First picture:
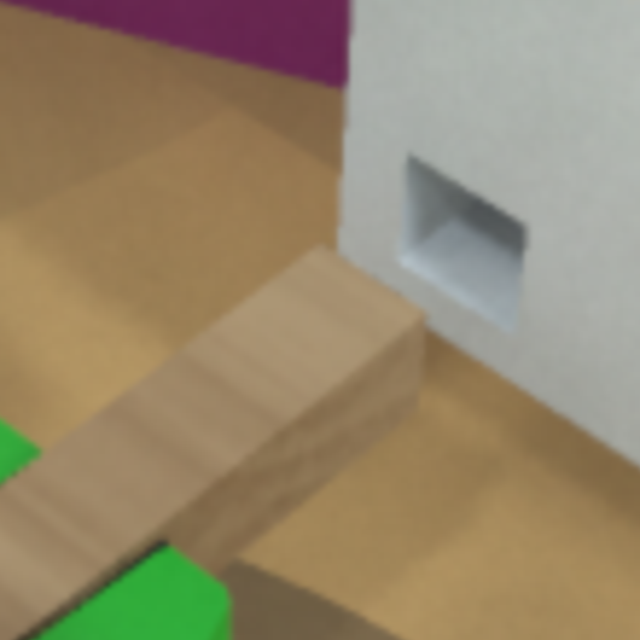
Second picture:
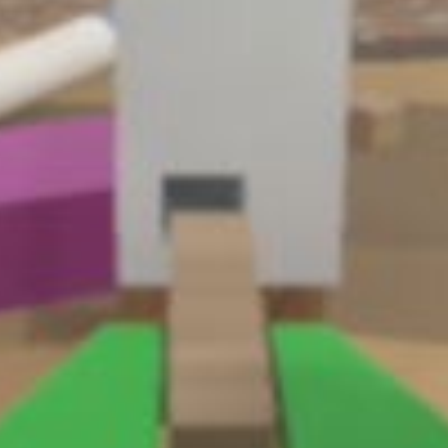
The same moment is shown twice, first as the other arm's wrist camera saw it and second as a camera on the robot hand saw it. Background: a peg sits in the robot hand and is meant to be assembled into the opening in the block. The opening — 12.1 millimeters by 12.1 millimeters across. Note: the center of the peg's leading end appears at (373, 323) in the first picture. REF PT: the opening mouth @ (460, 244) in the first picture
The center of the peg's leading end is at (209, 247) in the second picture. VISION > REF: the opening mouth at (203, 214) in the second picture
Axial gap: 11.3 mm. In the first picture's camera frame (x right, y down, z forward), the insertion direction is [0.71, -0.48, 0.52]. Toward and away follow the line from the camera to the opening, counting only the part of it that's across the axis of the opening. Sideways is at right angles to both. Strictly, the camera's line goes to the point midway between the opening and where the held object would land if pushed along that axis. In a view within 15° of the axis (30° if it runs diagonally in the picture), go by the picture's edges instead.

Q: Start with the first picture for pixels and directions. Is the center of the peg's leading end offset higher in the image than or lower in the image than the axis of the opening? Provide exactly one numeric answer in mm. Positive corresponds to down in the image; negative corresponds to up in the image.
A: 0.6
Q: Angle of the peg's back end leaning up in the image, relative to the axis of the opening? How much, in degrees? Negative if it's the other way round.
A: 0
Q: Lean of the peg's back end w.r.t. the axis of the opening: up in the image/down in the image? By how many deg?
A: 0°
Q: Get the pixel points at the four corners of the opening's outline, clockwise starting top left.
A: (406, 151), (527, 226), (514, 336), (397, 261)
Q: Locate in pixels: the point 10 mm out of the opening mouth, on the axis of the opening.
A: (377, 309)
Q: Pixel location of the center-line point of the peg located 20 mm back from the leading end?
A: (194, 464)
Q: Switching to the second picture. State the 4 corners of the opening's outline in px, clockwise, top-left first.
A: (161, 174), (246, 174), (244, 252), (161, 252)
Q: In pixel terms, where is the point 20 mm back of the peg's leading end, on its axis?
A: (213, 316)
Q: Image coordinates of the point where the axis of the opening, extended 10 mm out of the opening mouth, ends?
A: (204, 242)
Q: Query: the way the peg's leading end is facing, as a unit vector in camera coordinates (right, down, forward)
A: [0.00, -0.30, 0.95]
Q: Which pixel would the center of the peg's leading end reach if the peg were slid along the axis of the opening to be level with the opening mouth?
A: (208, 215)
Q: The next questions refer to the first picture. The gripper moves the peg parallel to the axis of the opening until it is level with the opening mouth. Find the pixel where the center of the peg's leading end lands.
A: (467, 249)
